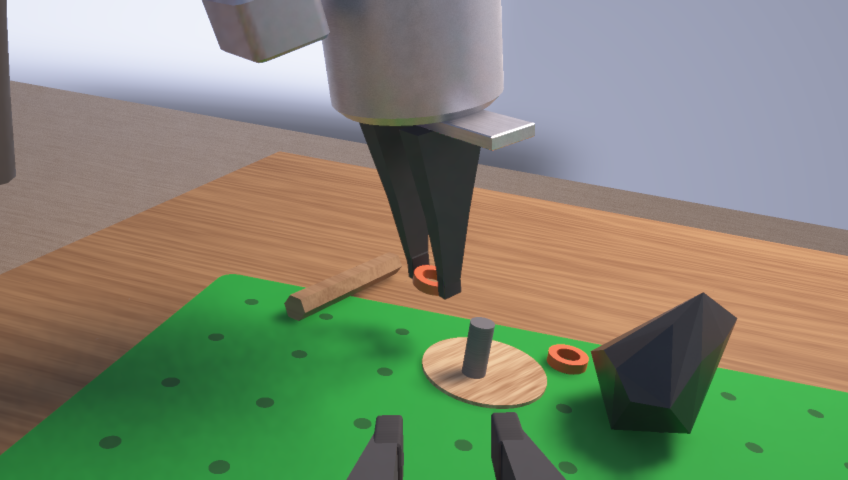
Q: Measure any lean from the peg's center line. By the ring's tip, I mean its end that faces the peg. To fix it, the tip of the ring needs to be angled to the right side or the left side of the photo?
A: It needs to be angled to the right side.
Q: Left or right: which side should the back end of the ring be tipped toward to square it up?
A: Left
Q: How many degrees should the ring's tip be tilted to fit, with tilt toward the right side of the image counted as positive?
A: 5°
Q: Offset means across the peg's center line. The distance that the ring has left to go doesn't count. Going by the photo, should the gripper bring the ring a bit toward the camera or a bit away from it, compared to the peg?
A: A bit toward the camera, 32.2 mm.
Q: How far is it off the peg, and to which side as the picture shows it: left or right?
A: 29.5 mm to the left
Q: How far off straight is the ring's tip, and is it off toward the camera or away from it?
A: 6°, away from the camera
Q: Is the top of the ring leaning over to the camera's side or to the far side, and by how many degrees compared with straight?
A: To the camera's side, 6 degrees.
